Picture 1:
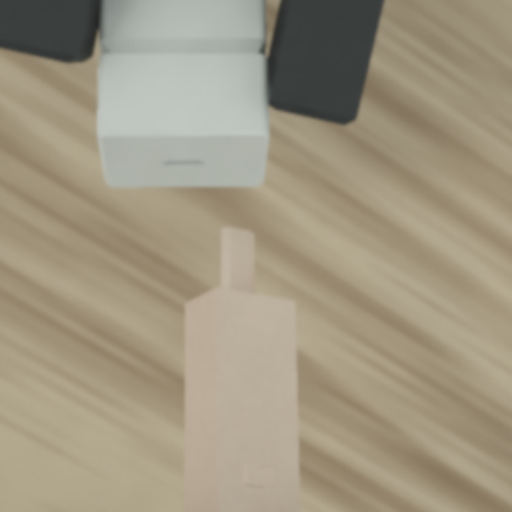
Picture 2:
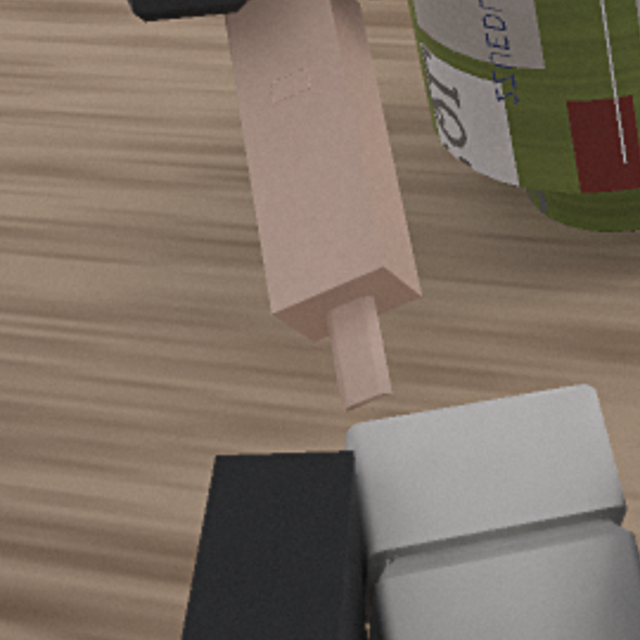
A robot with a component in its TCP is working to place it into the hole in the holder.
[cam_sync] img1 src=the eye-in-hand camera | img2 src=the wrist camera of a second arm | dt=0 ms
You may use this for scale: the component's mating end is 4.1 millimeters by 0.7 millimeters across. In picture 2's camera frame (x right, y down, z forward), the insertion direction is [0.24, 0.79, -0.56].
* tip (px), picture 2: x=365, y=401
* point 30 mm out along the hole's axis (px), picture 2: x=387, y=95
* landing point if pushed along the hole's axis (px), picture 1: x=238, y=177
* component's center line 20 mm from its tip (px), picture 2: x=323, y=174
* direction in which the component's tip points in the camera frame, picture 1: [-0.01, -0.95, 0.32]
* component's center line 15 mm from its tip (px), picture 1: x=240, y=366
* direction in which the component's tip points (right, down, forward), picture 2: [0.23, 0.79, -0.57]
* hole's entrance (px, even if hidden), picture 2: x=464, y=443
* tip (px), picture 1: x=239, y=230
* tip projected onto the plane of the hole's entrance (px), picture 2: x=380, y=480
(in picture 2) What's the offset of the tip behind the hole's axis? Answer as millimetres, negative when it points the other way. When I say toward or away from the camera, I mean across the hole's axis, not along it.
3.1
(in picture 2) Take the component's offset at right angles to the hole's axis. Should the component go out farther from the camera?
No
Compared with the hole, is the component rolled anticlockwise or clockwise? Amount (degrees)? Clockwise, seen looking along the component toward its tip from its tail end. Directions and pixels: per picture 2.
30 degrees clockwise
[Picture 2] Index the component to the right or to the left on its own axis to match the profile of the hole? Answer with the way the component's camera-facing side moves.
right
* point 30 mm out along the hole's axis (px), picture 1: x=185, y=442
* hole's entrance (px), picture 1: x=184, y=162
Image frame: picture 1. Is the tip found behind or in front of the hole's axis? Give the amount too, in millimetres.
4.0 mm behind
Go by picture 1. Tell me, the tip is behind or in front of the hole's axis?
behind
